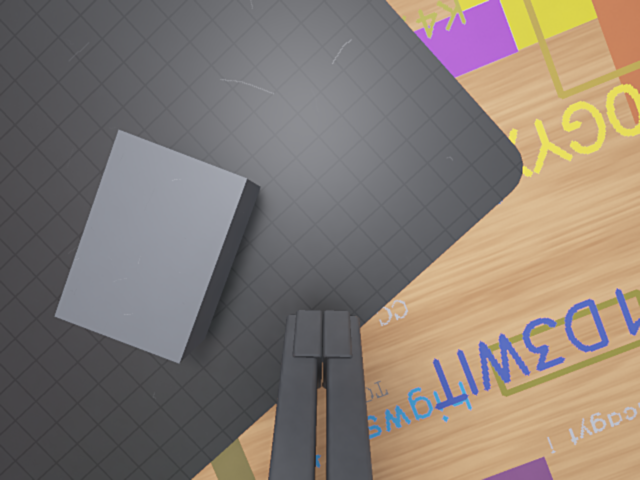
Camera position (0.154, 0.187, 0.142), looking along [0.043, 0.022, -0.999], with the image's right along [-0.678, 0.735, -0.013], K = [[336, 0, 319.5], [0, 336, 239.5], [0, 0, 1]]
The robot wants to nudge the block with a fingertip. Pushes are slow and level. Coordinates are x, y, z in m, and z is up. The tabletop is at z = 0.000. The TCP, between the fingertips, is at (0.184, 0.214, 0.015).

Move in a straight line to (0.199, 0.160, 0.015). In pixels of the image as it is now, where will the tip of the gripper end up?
(194, 262)

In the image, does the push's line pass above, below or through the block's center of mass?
Through it

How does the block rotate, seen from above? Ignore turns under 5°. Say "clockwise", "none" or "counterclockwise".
none

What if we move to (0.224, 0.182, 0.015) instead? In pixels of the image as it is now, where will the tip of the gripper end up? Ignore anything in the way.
(193, 348)

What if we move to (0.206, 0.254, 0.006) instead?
(357, 424)
